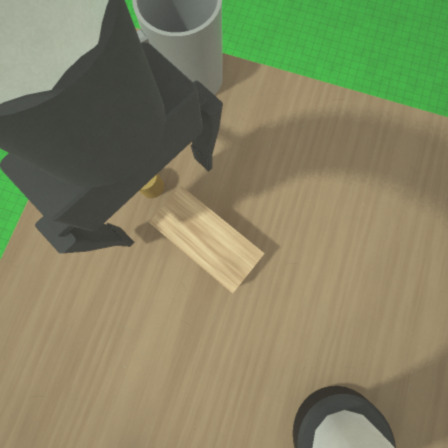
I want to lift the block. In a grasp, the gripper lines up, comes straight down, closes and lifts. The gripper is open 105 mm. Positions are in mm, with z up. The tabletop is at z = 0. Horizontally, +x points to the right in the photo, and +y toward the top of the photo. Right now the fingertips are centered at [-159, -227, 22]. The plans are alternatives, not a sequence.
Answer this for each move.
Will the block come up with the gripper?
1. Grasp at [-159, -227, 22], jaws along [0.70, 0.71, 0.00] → No.
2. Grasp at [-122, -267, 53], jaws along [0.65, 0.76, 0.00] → No.
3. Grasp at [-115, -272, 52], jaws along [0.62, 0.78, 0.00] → No.
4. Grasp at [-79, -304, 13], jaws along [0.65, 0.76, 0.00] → Yes.
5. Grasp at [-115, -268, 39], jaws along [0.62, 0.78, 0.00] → Yes.
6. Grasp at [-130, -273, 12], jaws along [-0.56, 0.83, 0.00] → No.
